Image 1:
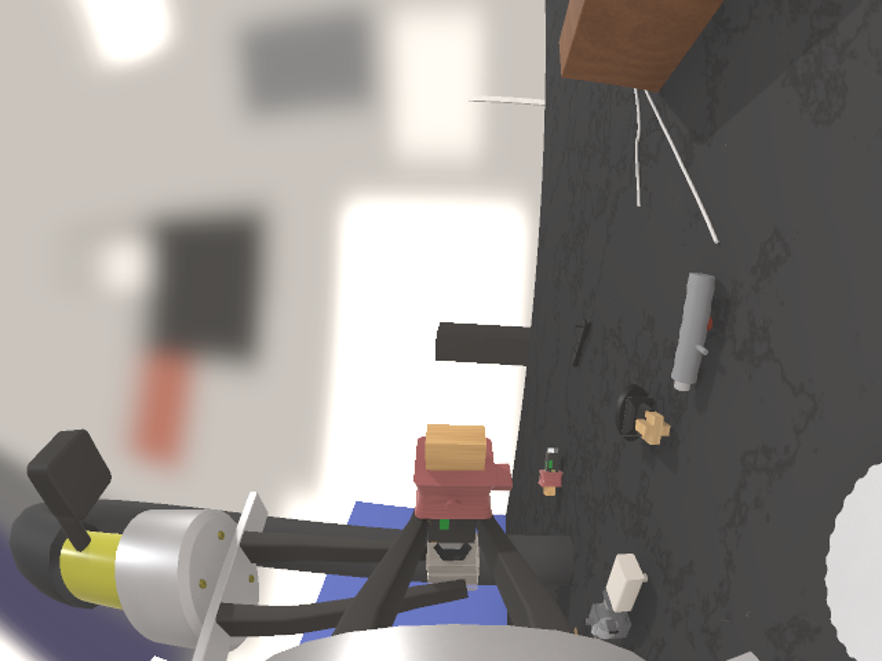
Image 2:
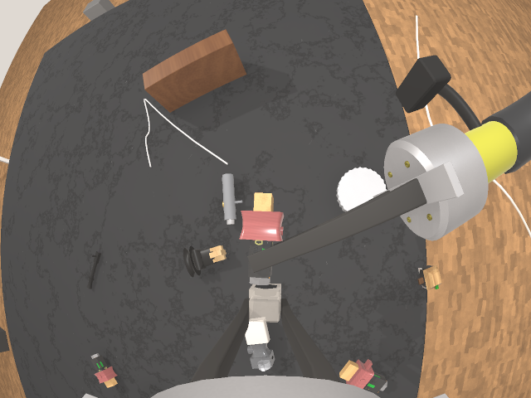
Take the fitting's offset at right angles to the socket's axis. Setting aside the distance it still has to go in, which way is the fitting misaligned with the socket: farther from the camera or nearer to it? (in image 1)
Farther
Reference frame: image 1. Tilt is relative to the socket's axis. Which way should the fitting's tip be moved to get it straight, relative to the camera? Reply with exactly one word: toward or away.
toward
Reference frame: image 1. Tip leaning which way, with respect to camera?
Away from the camera.
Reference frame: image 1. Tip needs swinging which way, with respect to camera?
Toward the camera.
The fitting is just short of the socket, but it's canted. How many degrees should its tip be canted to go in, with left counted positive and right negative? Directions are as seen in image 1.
-2°
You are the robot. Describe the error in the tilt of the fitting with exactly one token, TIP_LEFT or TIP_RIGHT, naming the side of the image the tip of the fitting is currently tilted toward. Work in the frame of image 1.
TIP_LEFT
